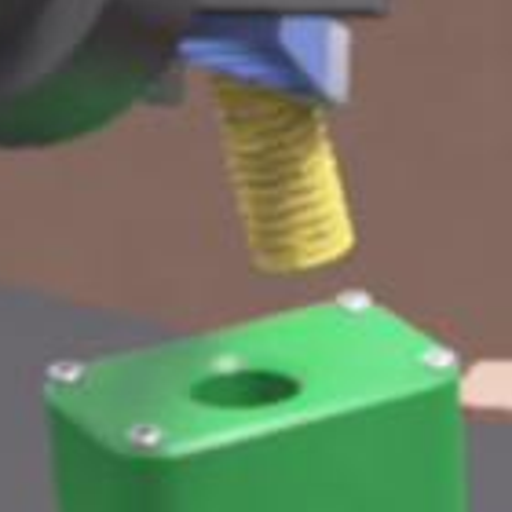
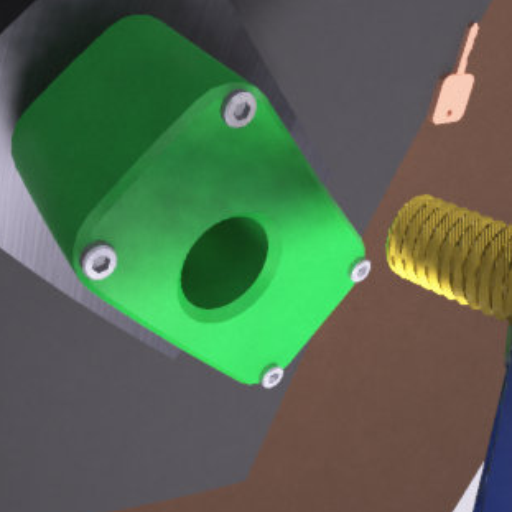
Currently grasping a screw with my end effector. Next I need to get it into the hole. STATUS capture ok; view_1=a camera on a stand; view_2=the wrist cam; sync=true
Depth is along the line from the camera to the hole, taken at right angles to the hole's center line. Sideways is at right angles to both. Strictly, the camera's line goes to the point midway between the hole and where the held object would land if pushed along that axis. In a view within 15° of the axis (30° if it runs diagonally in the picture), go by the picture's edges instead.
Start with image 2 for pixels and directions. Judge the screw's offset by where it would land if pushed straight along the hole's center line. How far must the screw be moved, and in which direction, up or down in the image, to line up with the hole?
28.9 mm down

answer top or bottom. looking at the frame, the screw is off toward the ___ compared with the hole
top

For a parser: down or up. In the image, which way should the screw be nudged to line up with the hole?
down

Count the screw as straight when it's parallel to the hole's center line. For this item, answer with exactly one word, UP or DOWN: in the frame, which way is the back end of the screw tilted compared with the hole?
UP

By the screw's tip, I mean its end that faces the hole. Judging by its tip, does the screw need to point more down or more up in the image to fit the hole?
up

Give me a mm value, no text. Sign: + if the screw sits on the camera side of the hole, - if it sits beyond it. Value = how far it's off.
-33.8

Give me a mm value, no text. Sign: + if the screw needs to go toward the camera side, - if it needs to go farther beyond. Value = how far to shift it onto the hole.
33.8

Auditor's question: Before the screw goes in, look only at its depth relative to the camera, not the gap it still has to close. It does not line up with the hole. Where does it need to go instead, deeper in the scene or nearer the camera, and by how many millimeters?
Nearer the camera, 33.8 mm

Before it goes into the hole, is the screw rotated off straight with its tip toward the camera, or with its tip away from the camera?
It's rotated with its tip away from the camera.

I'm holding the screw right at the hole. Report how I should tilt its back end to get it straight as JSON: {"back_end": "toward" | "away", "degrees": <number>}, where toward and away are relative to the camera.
{"back_end": "away", "degrees": 6.5}

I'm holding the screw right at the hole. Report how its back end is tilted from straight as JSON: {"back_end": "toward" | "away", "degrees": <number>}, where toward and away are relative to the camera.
{"back_end": "toward", "degrees": 6.5}
